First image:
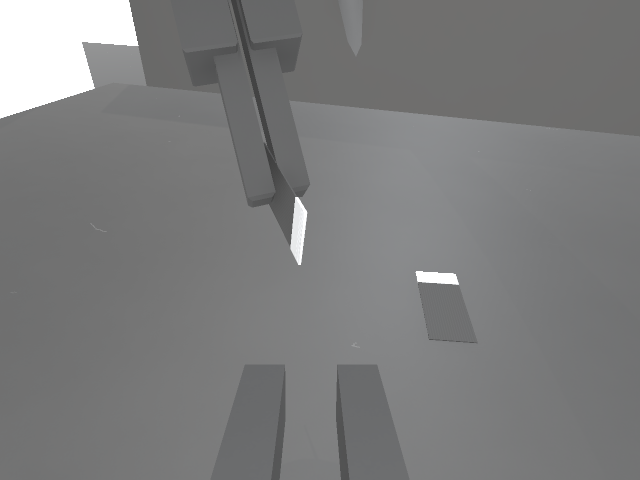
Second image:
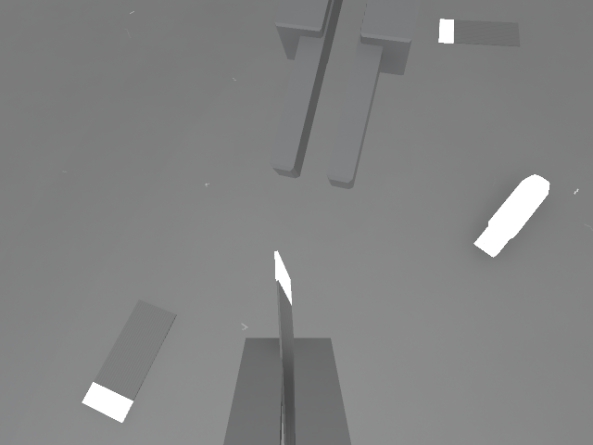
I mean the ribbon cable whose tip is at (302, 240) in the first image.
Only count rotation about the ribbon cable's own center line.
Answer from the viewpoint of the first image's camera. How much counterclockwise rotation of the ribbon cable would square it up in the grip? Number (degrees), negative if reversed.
+10.1

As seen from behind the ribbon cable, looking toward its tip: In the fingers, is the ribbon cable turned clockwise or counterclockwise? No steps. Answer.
counterclockwise

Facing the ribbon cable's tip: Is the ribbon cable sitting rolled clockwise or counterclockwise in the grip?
clockwise

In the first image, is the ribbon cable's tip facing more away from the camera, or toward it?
toward
